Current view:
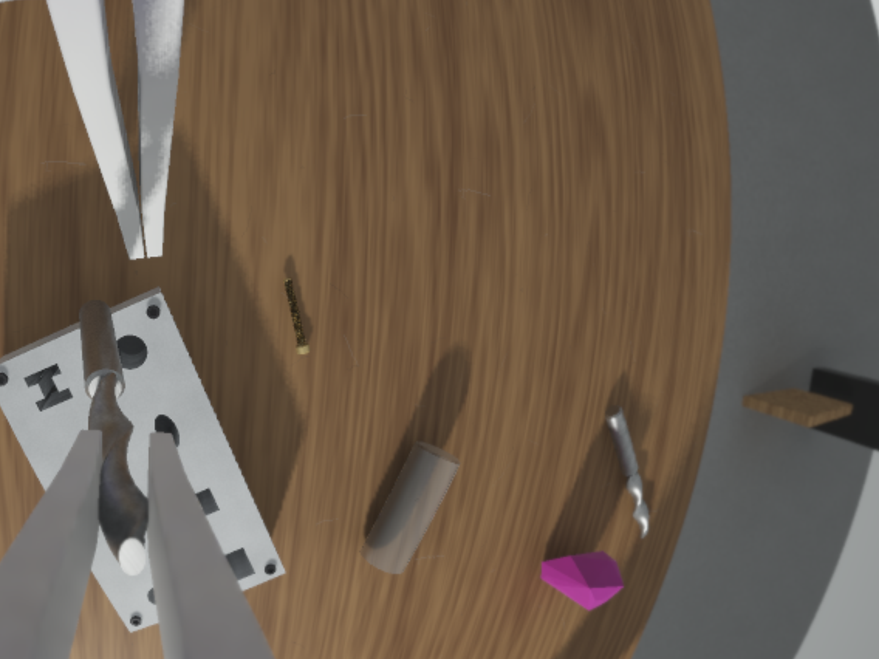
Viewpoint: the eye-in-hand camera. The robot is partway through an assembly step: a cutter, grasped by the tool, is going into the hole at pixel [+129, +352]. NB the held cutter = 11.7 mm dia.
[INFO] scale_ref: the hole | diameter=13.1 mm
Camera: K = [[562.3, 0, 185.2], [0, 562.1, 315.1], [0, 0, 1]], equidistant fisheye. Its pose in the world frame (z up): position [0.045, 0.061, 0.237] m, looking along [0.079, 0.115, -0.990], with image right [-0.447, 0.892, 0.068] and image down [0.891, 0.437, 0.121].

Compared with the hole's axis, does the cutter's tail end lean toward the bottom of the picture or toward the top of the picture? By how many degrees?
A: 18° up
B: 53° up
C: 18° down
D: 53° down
C
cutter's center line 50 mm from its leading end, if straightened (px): (78, 334)
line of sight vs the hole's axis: 11°
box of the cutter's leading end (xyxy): [82, 301, 107, 324]
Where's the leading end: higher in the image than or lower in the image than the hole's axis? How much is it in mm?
higher, 15.1 mm
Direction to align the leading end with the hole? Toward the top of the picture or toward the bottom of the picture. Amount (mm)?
down, 15.1 mm
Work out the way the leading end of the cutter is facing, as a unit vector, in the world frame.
[-0.22, -0.26, -0.94]
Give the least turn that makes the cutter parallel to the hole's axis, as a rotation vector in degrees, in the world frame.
[15, -13, 0]
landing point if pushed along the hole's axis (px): (95, 312)
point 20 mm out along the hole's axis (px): (128, 363)
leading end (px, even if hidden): (94, 313)
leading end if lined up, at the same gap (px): (129, 353)
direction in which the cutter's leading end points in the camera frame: [-0.20, -0.42, 0.88]
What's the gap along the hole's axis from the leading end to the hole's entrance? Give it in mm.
Hard to tell from nearly end-on: roughly 0 to 16 mm. A look from the side would help.
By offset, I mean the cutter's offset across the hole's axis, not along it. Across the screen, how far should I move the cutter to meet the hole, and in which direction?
12.5 mm to the right
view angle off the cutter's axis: 25°
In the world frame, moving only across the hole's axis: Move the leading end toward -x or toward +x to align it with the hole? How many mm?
+x, 7.9 mm
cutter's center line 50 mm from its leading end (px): (104, 386)
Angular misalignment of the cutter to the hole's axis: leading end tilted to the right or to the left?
left
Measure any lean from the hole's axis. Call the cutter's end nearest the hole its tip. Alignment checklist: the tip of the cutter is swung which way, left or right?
left
